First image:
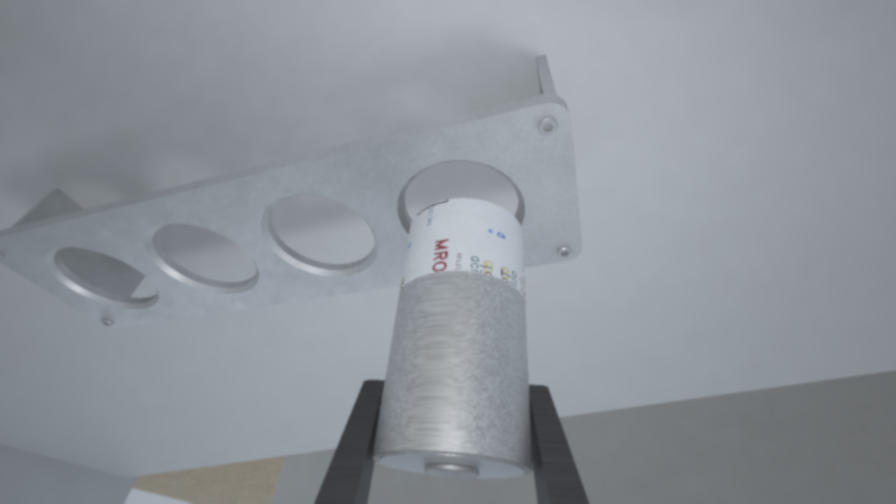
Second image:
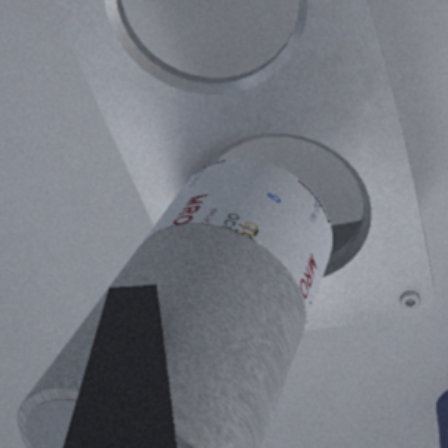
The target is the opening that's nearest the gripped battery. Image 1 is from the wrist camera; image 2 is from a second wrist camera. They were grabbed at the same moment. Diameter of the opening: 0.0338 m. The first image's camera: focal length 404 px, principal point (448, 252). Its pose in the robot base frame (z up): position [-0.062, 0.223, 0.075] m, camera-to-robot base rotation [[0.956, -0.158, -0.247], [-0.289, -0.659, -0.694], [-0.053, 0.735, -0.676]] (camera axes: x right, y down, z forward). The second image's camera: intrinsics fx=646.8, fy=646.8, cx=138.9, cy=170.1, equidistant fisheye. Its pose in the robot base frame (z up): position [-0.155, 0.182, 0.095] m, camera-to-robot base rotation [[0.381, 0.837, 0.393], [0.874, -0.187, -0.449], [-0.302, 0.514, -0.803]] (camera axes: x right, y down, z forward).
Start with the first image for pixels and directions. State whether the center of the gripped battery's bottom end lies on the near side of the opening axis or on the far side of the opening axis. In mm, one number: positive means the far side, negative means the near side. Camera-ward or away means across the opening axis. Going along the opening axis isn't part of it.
5.3
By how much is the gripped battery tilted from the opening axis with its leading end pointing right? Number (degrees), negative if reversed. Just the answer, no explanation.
1
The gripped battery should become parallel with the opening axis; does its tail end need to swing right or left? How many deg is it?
right, 1°
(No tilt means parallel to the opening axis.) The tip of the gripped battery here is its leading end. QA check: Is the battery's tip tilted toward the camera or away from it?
The tip is tilted 7° toward the camera.
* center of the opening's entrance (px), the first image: (460, 213)
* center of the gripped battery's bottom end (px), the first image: (465, 235)
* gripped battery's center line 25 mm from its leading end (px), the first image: (461, 311)
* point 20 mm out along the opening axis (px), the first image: (458, 265)
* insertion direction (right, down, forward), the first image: [0.05, -0.73, 0.68]
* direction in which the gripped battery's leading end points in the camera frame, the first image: [0.07, -0.81, 0.58]
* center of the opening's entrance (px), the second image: (281, 214)
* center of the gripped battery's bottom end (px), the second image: (252, 229)
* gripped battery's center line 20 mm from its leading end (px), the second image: (220, 291)
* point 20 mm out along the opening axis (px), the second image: (266, 277)
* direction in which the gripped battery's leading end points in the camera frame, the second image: [0.42, -0.48, 0.77]
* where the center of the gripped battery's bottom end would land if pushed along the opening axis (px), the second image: (255, 218)
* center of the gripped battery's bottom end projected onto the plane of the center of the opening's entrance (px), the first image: (465, 227)
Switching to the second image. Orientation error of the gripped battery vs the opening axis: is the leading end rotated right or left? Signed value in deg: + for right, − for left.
7
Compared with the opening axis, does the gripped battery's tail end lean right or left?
left
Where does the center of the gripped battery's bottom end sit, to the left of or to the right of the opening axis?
left
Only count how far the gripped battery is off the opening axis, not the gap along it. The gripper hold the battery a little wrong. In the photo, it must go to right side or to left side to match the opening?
Right side
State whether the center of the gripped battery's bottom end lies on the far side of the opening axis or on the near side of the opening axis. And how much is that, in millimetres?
far side, 2.8 mm
